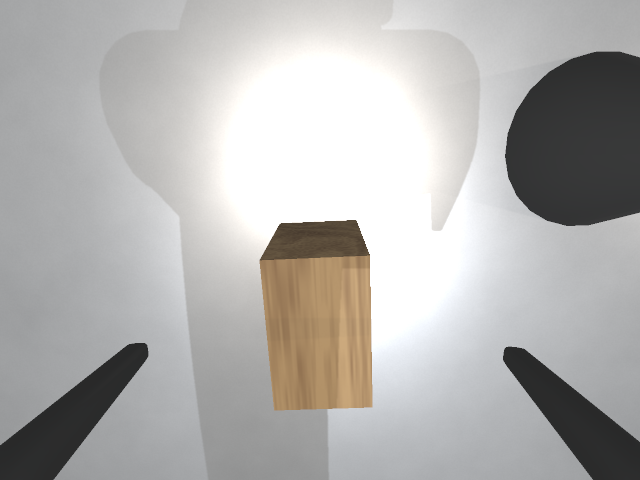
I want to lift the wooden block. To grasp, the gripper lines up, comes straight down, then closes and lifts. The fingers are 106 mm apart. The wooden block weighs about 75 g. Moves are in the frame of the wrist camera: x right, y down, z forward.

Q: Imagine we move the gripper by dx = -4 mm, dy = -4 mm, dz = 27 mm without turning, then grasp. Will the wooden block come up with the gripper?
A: Yes.
